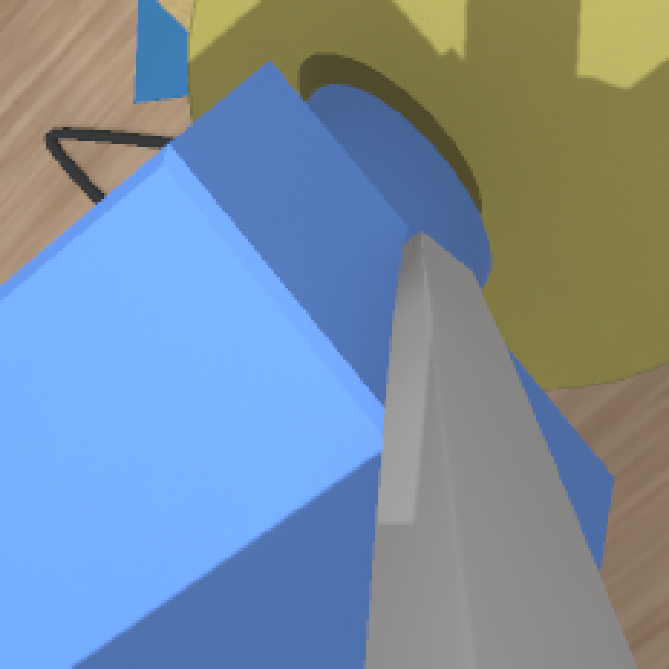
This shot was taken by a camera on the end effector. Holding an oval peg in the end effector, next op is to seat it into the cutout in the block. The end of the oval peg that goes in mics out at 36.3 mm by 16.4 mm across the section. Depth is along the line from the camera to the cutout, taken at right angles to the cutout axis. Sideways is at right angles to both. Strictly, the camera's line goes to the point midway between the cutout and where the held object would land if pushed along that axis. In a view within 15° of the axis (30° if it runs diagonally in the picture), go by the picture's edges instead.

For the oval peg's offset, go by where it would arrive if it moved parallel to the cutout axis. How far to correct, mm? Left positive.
4 mm
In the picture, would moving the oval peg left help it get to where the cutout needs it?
Yes
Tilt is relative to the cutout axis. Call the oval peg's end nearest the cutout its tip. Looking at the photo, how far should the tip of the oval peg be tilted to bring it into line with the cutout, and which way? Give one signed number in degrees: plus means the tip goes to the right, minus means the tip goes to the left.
-5°
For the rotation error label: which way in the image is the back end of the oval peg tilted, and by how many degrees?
Left, 5°
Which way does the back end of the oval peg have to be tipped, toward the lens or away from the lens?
Away from the lens
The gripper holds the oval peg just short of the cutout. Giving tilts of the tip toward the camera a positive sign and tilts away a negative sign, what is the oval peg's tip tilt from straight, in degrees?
-4°
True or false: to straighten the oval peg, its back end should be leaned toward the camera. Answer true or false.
false
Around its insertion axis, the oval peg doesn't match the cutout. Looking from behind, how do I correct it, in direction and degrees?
Counter-clockwise by 3°
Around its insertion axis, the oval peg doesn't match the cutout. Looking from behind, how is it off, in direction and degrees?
Clockwise by 3°
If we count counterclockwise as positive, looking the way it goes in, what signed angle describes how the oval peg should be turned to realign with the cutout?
3°
